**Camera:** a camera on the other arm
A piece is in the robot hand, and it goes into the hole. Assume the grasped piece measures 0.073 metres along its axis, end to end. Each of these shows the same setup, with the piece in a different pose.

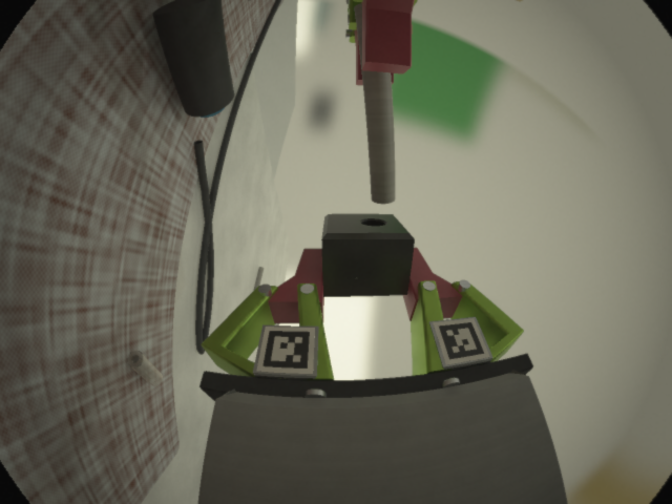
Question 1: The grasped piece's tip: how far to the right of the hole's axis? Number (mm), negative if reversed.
+4
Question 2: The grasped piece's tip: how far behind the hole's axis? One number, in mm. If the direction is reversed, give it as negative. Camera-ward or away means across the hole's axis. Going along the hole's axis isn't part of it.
+1
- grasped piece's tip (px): [383, 198]
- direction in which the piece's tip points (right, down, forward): [0.10, 0.79, 0.60]

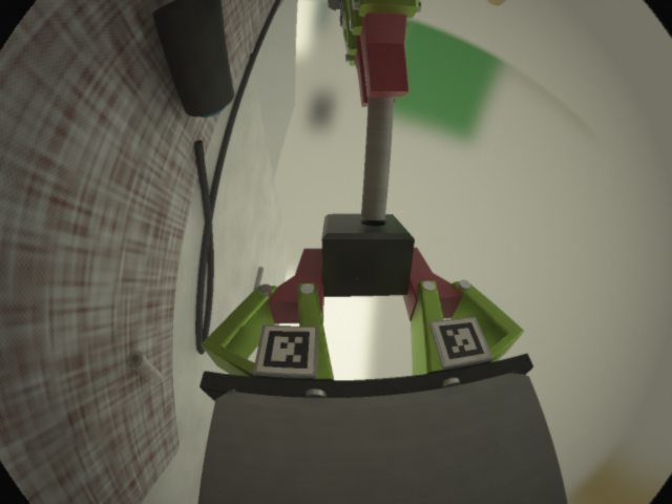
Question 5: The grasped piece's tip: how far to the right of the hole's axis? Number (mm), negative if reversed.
0
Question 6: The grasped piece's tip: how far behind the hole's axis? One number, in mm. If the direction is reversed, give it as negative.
-2
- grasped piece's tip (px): [373, 217]
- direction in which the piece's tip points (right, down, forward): [-0.05, 0.93, 0.37]

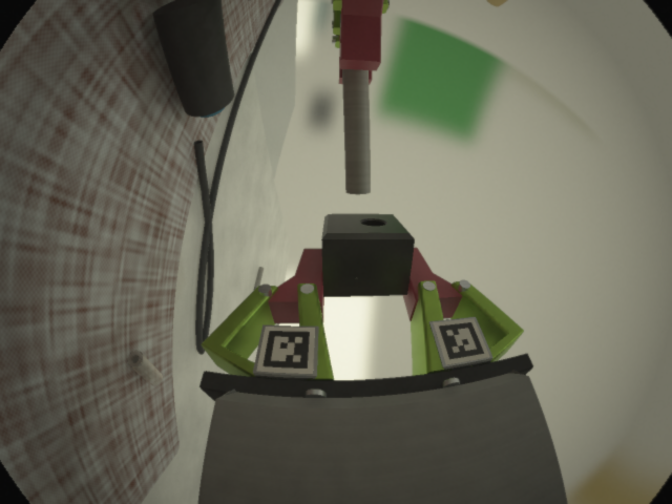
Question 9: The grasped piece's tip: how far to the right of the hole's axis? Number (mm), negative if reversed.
-6
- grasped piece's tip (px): [358, 192]
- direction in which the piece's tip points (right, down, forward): [0.03, 0.90, 0.43]

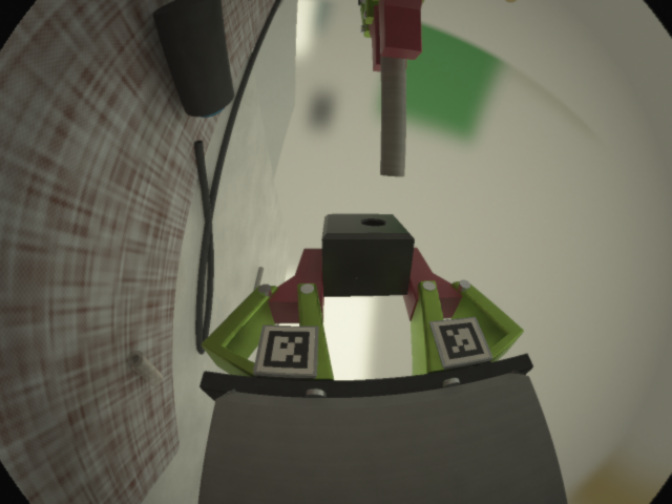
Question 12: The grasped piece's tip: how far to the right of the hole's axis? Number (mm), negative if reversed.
+7
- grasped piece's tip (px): [392, 175]
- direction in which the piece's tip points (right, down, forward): [0.00, 0.92, 0.40]

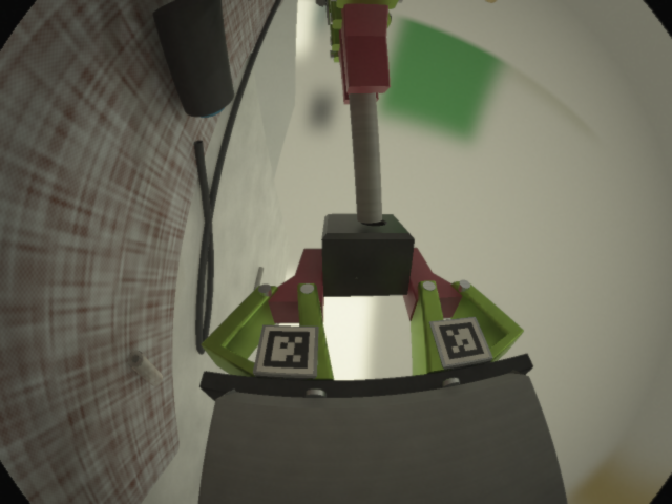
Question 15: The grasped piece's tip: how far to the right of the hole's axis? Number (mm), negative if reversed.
-1
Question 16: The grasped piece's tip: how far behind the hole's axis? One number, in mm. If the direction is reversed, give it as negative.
-5
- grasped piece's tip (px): [369, 219]
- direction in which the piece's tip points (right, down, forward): [0.07, 0.91, 0.40]

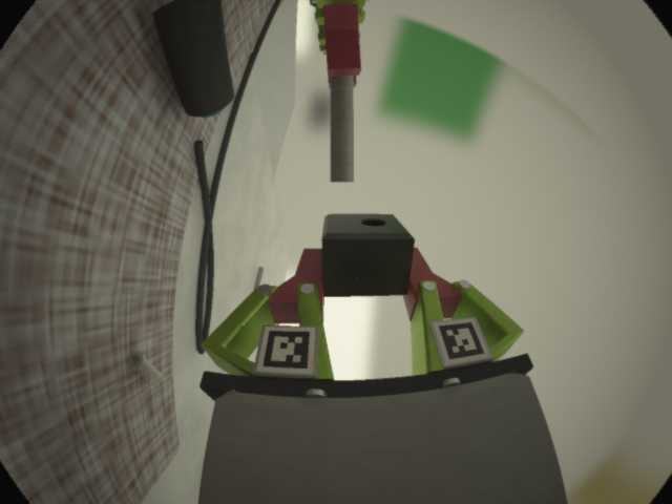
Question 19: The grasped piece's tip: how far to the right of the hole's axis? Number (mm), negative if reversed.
-13
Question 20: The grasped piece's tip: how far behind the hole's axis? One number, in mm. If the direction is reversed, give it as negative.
+6
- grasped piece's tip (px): [342, 182]
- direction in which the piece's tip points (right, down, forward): [0.00, 0.96, 0.28]

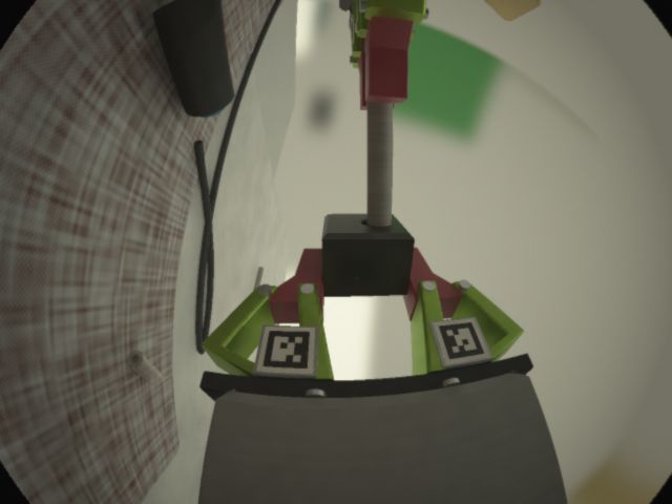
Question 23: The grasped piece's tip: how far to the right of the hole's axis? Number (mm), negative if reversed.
+2
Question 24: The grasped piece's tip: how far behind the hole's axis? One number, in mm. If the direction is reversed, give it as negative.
-3
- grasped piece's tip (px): [378, 223]
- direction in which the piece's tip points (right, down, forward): [0.01, 0.93, 0.36]

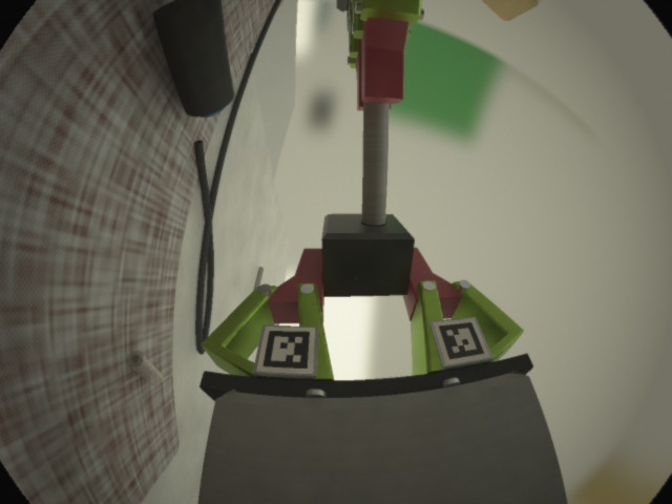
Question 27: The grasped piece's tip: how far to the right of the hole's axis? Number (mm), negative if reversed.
0
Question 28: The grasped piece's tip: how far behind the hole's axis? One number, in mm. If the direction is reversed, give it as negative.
0
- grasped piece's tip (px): [373, 221]
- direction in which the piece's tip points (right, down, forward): [0.00, 0.92, 0.40]
